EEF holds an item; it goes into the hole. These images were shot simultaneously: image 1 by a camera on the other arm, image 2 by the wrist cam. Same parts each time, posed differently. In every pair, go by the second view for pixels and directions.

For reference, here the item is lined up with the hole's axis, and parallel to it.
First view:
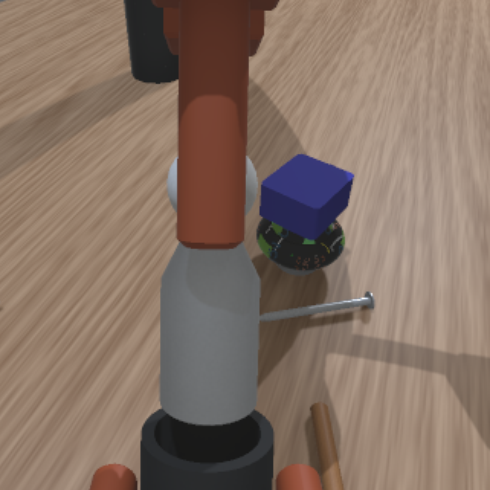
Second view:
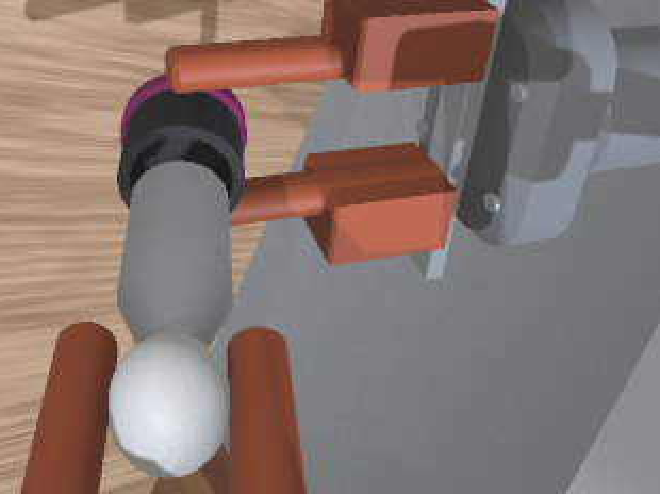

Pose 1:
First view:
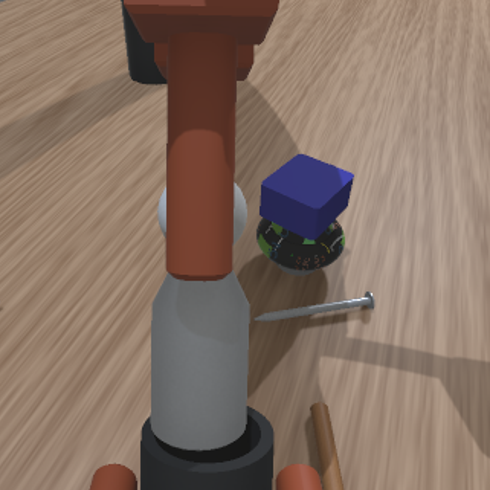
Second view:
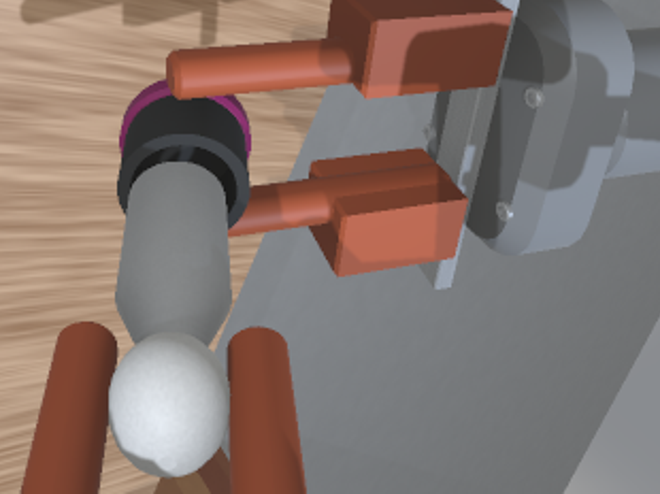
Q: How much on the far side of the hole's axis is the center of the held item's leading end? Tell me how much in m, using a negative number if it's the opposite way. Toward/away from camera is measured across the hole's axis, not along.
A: 0.002
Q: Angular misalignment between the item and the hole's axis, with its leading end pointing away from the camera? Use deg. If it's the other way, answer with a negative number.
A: 0
